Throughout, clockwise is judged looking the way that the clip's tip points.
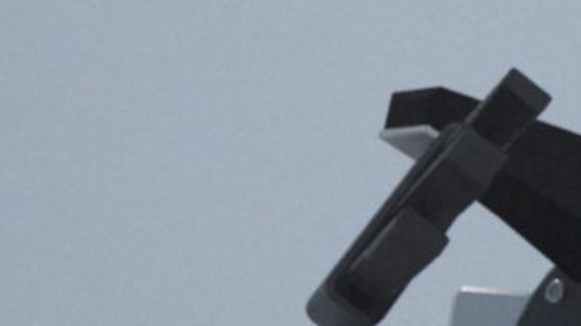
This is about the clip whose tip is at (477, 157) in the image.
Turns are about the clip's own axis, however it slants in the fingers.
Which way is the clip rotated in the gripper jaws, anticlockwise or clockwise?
Anticlockwise
